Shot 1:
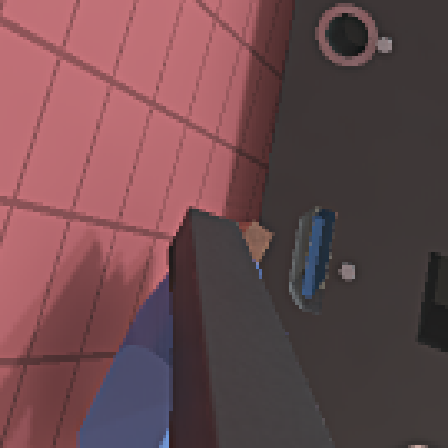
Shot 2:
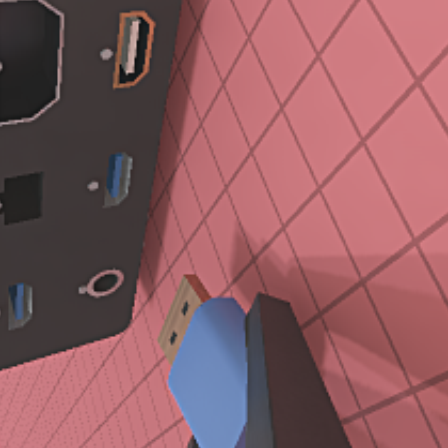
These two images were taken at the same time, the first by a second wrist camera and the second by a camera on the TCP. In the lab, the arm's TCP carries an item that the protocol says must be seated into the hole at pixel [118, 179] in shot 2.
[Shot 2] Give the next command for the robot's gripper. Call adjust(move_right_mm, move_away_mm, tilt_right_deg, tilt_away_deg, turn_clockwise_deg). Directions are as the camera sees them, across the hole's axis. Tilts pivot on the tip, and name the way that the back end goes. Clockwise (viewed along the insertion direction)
adjust(-0.3, -7.3, -5, 10, -19)

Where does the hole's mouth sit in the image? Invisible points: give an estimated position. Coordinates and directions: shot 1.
[311, 258]

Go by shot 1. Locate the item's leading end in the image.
[233, 267]

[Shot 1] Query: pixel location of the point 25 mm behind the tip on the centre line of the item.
[142, 398]

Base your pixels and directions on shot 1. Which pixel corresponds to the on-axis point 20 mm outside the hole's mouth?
[268, 309]

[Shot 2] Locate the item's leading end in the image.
[180, 306]

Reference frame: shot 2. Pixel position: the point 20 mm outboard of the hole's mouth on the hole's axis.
[153, 254]

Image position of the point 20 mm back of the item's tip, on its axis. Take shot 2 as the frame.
[232, 392]

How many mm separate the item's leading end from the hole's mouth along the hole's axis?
27 mm

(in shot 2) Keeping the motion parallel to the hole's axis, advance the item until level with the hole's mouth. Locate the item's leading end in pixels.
[129, 200]

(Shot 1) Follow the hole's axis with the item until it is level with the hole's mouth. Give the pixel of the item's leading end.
[296, 205]

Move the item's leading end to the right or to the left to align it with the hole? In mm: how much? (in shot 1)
right, 2 mm

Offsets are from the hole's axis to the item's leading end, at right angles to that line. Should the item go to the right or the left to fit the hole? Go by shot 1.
It should go to the right.

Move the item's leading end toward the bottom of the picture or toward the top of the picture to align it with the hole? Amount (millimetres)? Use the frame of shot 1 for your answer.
down, 7 mm

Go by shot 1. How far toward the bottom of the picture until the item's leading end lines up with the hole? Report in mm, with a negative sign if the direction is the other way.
7
